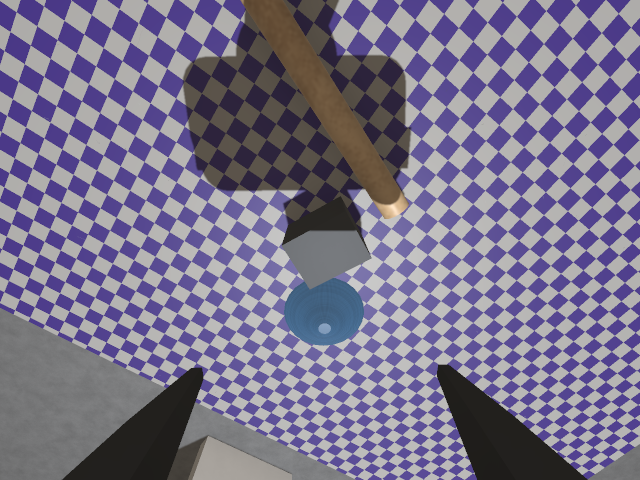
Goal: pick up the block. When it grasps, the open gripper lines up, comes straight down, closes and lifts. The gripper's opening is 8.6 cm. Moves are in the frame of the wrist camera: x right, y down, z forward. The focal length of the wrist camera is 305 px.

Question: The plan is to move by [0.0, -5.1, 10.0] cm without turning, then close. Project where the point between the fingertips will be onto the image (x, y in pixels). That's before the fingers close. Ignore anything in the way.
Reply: [320, 235]

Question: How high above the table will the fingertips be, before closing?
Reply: 1.2 cm

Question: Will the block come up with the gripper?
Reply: Yes
